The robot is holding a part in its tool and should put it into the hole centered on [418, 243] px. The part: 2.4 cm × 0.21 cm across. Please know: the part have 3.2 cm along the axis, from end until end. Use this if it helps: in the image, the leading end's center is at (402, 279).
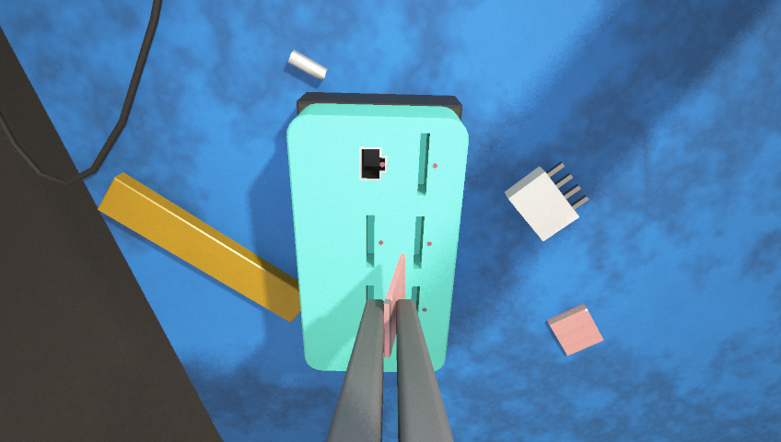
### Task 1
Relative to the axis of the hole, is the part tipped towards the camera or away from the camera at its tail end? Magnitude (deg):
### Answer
1° away

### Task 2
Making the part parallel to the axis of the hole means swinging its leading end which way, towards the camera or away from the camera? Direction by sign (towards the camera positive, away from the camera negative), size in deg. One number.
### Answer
-1

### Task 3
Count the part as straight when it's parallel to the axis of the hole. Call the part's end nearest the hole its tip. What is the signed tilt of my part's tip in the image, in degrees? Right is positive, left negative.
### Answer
11°

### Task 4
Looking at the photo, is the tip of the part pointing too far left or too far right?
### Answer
It's pointing too far right.

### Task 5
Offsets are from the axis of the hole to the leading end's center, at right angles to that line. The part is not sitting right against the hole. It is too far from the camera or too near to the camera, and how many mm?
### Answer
Too far from the camera, by 9 mm.
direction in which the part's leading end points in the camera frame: [0.20, -0.45, 0.87]

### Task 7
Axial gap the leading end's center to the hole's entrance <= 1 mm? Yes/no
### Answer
no
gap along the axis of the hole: 1.3 cm
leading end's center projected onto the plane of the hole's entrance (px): (402, 262)
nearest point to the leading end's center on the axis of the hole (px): (420, 259)
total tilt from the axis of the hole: 11°
